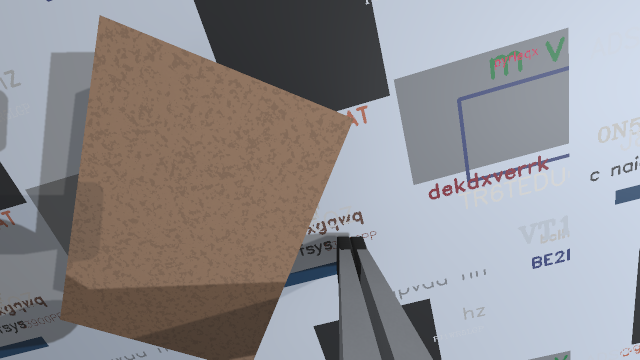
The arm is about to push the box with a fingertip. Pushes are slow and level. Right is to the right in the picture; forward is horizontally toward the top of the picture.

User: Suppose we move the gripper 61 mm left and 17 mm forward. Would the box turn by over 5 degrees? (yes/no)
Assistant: yes

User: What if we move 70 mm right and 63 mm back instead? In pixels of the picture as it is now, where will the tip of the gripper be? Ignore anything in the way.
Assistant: (462, 344)

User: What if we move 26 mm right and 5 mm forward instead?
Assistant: (399, 244)

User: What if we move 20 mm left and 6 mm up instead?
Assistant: (311, 259)
